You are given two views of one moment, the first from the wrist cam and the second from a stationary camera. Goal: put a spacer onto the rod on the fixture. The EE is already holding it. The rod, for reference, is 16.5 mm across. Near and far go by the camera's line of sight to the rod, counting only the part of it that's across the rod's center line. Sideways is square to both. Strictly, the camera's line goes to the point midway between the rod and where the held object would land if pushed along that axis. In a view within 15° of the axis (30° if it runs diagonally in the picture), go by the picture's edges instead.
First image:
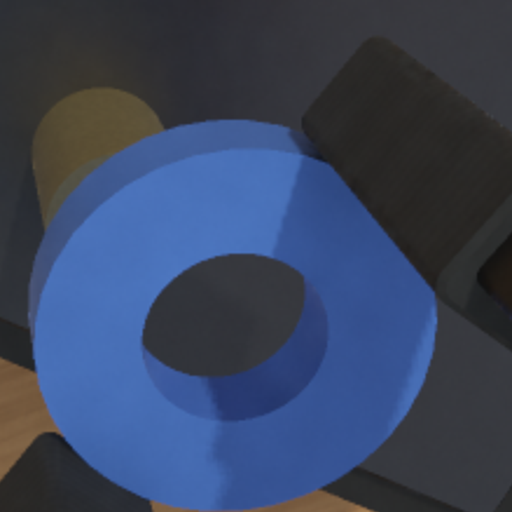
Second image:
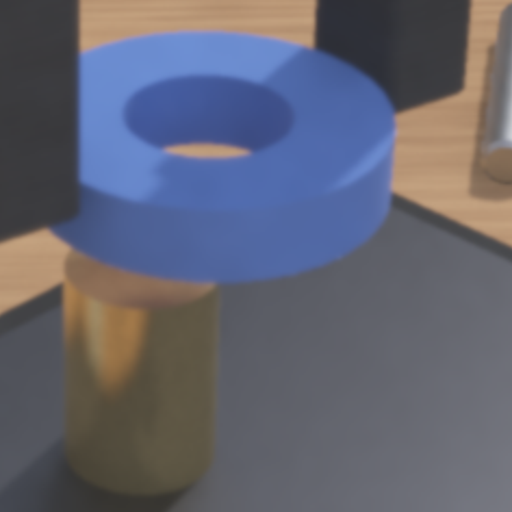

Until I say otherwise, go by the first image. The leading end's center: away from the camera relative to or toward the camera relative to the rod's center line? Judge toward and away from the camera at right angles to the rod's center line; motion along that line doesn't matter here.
away
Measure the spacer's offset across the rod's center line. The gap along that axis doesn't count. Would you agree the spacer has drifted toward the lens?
No
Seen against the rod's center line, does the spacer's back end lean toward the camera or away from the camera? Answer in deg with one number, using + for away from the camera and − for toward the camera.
0.7
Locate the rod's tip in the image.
(123, 226)
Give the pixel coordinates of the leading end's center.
(217, 299)
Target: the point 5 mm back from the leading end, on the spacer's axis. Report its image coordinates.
(227, 322)
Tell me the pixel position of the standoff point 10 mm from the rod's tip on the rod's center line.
(136, 265)
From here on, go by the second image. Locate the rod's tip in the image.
(141, 266)
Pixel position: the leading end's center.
(205, 186)
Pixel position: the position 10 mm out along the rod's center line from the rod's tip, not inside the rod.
(143, 184)
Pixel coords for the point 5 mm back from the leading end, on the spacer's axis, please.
(207, 143)
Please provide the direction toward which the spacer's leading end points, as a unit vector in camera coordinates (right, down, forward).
[0.04, 0.88, 0.47]
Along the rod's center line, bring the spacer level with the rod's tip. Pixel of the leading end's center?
(202, 292)
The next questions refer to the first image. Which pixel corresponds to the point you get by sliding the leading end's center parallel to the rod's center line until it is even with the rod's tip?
(194, 247)
